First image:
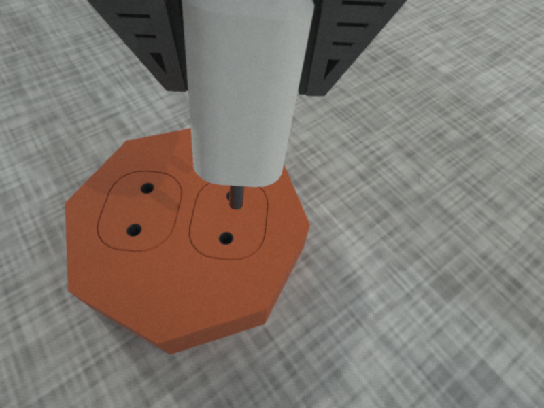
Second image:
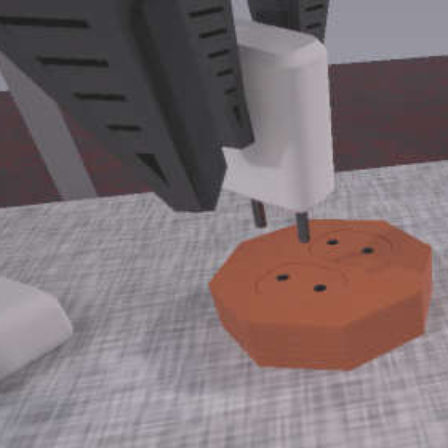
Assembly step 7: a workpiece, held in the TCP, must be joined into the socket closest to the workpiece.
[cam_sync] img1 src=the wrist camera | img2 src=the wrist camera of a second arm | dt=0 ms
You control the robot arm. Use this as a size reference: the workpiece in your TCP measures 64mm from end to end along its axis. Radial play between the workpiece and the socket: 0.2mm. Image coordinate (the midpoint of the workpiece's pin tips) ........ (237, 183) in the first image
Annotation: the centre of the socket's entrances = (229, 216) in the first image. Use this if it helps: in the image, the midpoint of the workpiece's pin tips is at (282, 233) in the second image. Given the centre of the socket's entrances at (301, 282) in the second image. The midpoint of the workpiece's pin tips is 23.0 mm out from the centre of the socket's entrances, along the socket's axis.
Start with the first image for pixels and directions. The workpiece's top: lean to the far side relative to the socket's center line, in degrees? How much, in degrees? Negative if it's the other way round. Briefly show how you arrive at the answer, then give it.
If it were straight, the workpiece would be seen about 35° from end-on
It's seen about 43° from end-on
Its top leans 43 - 35 = 8° to the far side, so its tip points to the near side
So: 8
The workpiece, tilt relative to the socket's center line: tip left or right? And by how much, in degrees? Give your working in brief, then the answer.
Tip at (237, 183)
50 mm back along its center line: (246, 32)
If it were straight, that would be at (229, 49)
The difference has a component of 20.1 px right
At about 4.54 px/mm, that's 20.1 / 4.54 = 4.4 mm
Its top leans asin(4.4 / 50) = 5° that way, so its tip points left
So: 5 degrees left
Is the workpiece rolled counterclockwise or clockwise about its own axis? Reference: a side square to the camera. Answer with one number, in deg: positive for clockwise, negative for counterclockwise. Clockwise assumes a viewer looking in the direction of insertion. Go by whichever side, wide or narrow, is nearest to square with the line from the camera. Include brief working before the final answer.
Across its tip, its midline runs from (231, 183) to (243, 184)
Square to the camera, that would run from (231, 183) to (243, 184)
So it's rolled about 0°
So: 0
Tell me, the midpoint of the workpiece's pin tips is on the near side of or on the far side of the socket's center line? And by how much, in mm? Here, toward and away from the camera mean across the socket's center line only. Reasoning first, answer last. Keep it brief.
The first image: tip at (237, 183), socket at (229, 216)
The second image: tip at (282, 233), socket at (301, 282)
Let g be the gap along the axis, d the offset away from the first image's camera, and s the offset to the right in the first image
s ≈ 3.7 mm
In the first image it looks 10.5 mm out along the axis: 0.5 g + 0.87 d - 0.02 s = 10.5
In the second image it looks 18.8 mm out along the axis: 0.87 g - 0.27 d - 0.41 s = 18.8
Solving: g = 23.0 mm, d = -1.1 mm
So: 1.1 mm to the near side
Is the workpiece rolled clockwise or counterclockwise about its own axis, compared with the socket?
counterclockwise
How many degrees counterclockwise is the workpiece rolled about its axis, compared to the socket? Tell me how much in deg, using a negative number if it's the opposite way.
5
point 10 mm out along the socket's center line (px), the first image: (228, 202)
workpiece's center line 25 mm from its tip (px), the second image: (273, 168)
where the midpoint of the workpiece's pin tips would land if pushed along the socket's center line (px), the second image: (294, 287)
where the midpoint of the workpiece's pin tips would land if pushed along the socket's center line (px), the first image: (239, 217)
